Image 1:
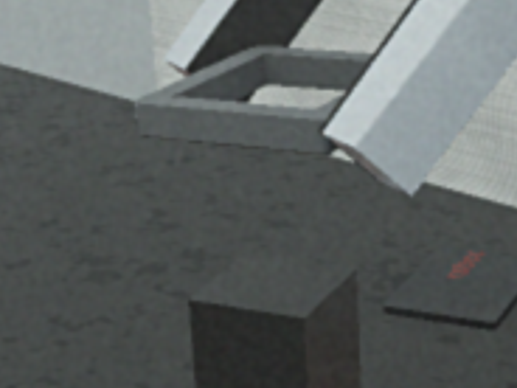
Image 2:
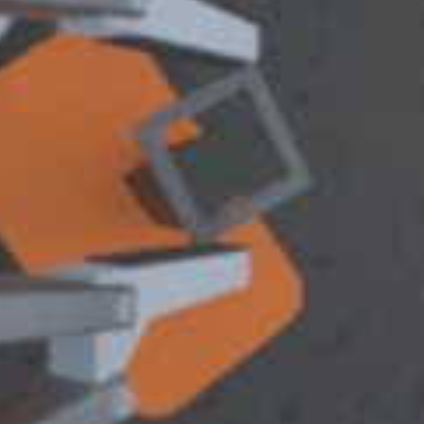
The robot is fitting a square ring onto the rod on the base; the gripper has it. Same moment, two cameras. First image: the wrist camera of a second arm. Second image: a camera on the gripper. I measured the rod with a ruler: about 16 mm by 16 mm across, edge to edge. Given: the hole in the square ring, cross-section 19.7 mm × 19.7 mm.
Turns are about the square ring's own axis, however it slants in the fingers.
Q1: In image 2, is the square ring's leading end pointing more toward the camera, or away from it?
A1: Away
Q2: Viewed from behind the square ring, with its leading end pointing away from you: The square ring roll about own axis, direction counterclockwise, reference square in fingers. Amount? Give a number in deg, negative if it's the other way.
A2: 30
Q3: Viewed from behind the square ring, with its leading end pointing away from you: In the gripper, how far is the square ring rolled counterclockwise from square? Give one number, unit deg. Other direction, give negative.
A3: 30
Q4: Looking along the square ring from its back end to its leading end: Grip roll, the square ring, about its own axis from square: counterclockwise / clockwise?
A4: Counterclockwise
